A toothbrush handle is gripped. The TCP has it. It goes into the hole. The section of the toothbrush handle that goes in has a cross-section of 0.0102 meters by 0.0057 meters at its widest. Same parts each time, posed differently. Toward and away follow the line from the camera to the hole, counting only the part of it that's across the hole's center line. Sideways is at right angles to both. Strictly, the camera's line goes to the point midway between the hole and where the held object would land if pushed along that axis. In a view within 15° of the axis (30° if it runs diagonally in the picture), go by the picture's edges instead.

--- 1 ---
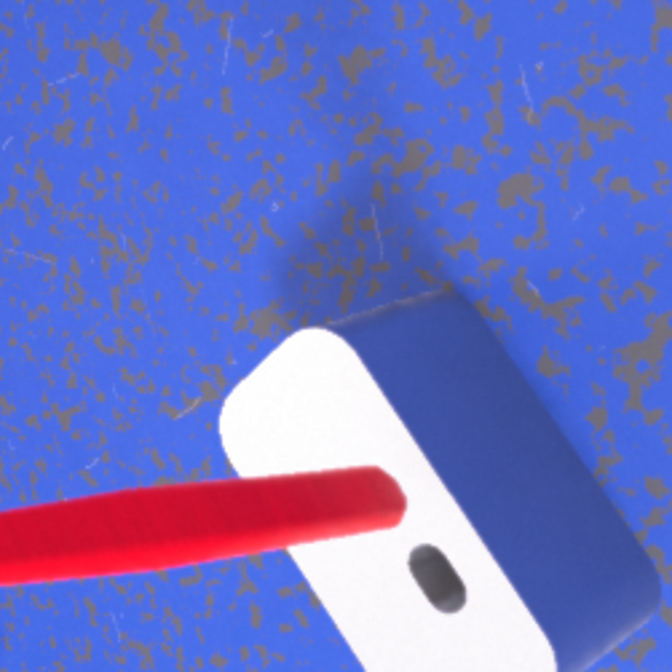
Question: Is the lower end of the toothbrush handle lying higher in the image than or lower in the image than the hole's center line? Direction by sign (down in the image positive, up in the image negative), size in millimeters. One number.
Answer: -14.1
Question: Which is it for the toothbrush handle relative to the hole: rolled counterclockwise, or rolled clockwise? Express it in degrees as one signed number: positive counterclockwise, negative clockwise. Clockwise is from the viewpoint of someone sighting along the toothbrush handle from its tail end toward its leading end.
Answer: +1
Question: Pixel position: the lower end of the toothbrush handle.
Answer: [393, 494]
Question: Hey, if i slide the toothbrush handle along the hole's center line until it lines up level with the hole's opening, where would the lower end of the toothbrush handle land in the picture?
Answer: [417, 483]

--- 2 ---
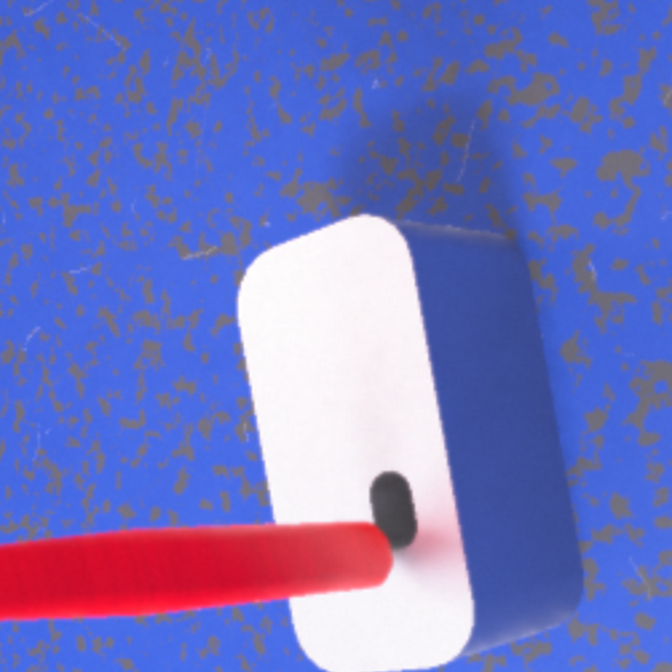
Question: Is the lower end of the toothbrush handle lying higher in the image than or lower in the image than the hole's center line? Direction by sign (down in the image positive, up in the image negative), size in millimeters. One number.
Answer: +6.0
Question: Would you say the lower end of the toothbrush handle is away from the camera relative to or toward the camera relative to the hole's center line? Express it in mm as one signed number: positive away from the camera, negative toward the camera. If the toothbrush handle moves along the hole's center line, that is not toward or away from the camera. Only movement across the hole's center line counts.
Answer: +1.6
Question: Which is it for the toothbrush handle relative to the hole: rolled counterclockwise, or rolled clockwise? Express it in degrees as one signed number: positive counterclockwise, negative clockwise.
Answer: +10
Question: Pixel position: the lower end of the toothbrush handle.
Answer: [380, 553]
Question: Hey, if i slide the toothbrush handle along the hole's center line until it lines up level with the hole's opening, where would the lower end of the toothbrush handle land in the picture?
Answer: [391, 551]

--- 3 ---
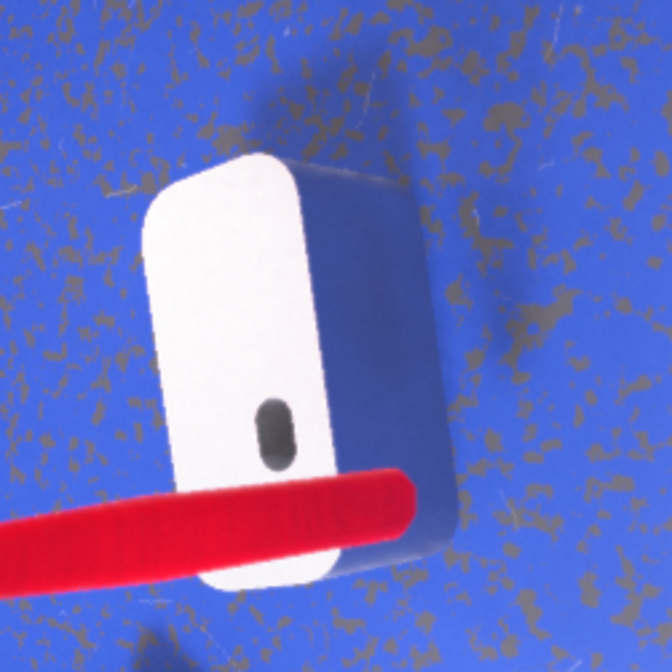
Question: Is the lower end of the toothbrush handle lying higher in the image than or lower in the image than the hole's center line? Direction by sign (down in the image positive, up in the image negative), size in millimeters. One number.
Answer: +12.1
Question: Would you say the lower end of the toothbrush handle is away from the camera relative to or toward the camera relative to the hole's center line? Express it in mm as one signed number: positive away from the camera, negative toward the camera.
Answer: -23.4
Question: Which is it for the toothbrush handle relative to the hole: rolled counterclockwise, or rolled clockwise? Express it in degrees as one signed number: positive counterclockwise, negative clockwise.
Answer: -12
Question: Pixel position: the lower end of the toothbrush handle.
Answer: [406, 501]
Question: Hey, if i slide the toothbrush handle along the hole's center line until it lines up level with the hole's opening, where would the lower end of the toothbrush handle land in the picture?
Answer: [413, 500]

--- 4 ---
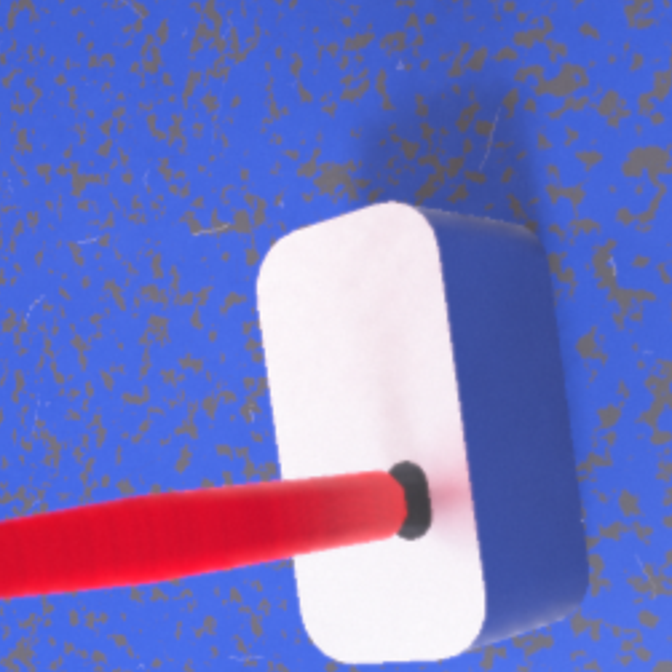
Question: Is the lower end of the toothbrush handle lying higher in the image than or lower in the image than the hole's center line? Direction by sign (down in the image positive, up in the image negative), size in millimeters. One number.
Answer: 0.0
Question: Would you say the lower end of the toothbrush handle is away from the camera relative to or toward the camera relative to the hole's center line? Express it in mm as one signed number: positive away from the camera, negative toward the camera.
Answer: 0.0
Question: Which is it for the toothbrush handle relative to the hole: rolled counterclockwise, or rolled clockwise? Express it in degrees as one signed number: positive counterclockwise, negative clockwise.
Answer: 0
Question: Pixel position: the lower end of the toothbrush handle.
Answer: [394, 502]
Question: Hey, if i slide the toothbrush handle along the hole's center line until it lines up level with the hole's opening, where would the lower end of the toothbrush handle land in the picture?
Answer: [408, 500]

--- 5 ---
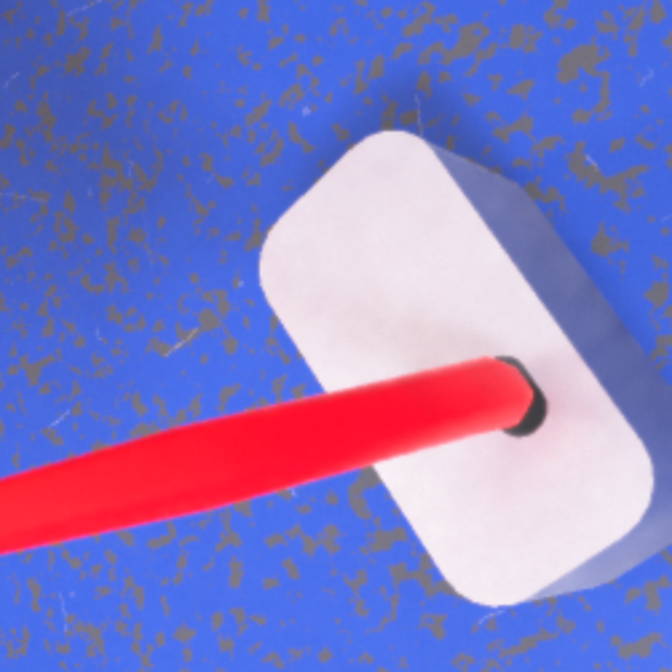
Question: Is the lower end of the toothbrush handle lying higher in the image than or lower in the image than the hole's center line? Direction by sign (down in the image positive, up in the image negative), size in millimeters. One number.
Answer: -1.4
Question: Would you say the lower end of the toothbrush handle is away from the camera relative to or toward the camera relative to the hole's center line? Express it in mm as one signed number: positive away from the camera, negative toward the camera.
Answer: -1.3
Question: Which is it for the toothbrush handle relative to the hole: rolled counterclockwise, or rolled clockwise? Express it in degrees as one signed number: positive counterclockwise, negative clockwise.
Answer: +2
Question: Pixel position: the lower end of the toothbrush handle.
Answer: [516, 386]
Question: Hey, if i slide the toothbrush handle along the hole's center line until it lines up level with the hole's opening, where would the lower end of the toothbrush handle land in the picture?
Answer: [522, 387]

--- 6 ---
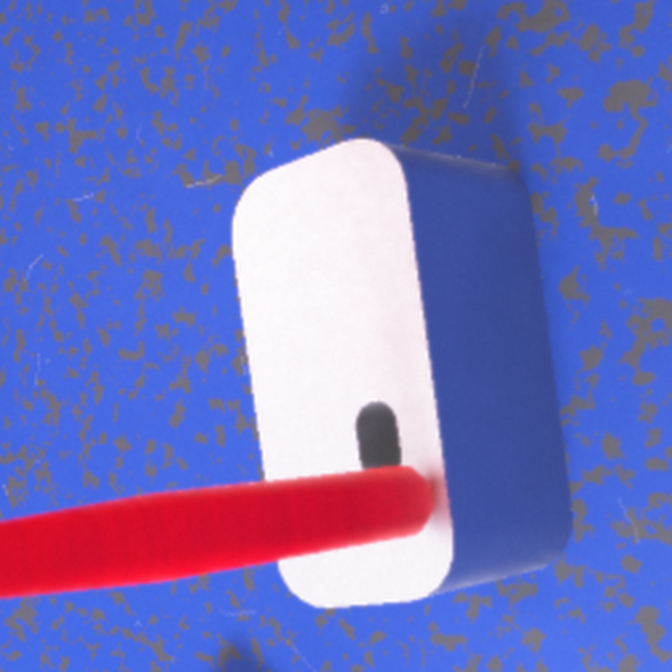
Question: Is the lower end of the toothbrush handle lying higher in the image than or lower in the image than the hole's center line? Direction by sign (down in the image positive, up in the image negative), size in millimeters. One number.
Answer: +9.1
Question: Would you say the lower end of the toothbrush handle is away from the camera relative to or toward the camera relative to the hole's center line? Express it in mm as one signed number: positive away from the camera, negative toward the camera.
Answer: -6.5
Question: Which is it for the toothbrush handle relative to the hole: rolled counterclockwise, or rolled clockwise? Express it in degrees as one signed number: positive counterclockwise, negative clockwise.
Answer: 0
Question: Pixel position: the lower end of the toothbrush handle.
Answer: [422, 498]
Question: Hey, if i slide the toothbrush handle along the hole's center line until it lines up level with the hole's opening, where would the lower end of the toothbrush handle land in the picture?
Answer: [422, 498]
